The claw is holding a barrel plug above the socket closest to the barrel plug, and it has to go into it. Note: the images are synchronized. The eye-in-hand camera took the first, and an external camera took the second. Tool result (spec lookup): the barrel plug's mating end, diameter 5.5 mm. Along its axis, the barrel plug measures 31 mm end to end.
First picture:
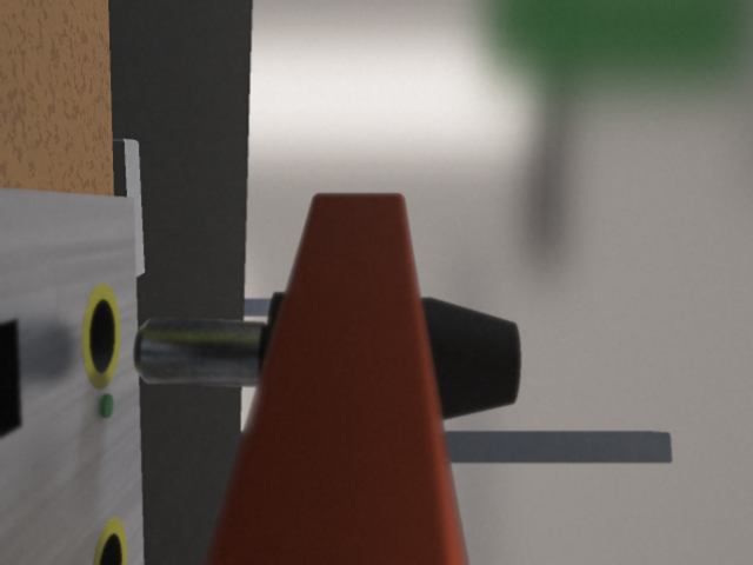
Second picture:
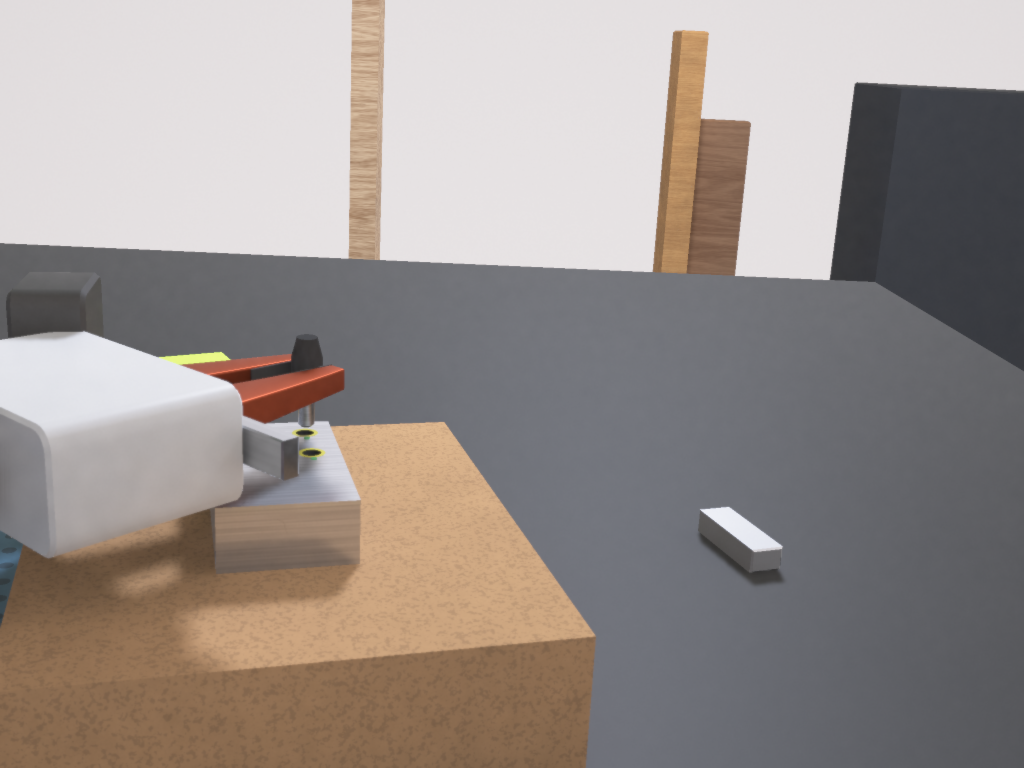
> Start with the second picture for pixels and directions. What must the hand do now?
Swing the barrel plug's tail end 2° away from the camera, pivoting on its tip. Shift the barrel plug 0.001 m away from the camera. Then slide it straight in.
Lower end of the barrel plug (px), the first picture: (140, 350)
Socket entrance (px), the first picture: (102, 336)
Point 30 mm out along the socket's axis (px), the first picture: (464, 336)
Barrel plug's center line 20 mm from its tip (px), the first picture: (380, 358)
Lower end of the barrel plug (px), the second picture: (306, 425)
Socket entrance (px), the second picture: (304, 432)
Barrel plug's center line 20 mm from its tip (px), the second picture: (306, 369)
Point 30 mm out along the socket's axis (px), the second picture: (305, 347)
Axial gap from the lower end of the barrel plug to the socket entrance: 0.003 m
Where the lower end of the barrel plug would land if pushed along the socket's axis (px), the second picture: (306, 434)
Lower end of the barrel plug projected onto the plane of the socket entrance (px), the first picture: (104, 350)
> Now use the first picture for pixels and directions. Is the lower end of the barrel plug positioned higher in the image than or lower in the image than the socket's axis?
Lower
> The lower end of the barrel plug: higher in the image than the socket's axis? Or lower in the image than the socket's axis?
Lower
